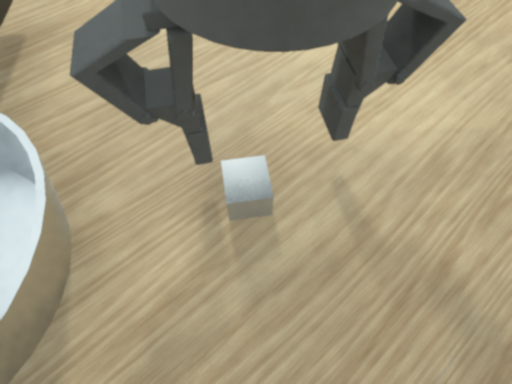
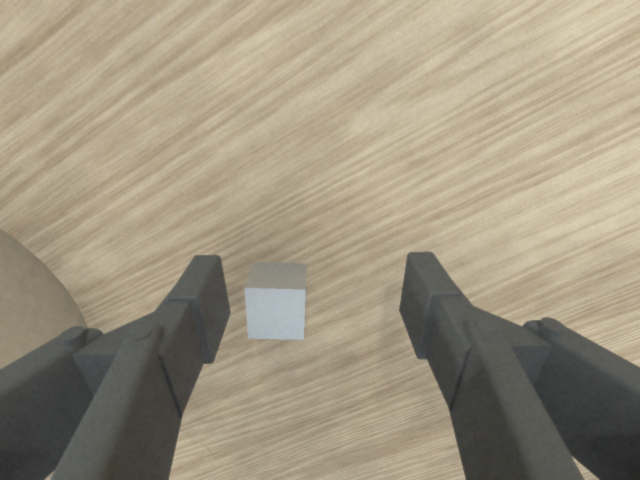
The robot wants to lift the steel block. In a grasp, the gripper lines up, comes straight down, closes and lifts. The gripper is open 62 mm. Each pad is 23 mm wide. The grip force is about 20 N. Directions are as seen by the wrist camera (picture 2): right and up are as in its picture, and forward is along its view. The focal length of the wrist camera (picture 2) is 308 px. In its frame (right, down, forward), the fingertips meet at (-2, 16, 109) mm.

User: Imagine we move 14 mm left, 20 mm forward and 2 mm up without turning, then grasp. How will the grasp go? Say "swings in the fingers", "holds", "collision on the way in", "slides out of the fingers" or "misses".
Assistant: holds

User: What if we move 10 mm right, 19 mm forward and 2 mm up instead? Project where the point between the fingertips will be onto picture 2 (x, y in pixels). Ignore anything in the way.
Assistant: (338, 272)

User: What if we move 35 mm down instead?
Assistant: (314, 384)
